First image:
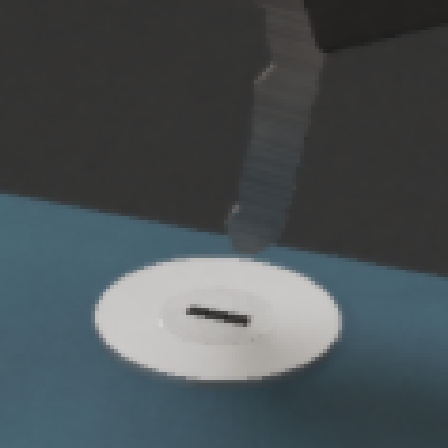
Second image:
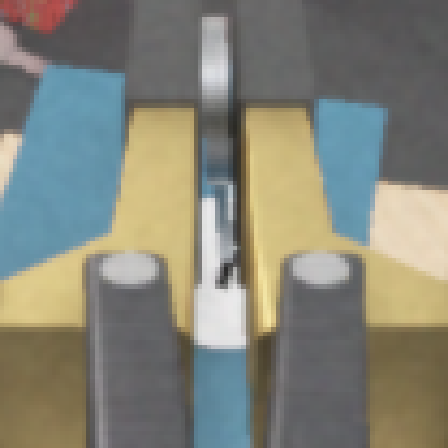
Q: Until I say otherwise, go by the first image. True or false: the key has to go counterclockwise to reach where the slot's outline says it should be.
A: False.
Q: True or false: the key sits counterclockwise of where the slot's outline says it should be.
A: True.
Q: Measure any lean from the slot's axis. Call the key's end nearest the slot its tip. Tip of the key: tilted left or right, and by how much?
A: Left by 9.5°
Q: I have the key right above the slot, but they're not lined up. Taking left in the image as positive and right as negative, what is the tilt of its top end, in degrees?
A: -9.5°
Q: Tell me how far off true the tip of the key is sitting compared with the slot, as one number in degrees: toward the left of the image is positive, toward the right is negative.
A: 9.5°
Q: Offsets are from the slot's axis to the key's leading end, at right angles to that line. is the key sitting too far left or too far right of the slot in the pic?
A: too far right
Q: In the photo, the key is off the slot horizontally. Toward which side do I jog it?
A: The left side
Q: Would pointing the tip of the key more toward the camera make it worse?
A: No
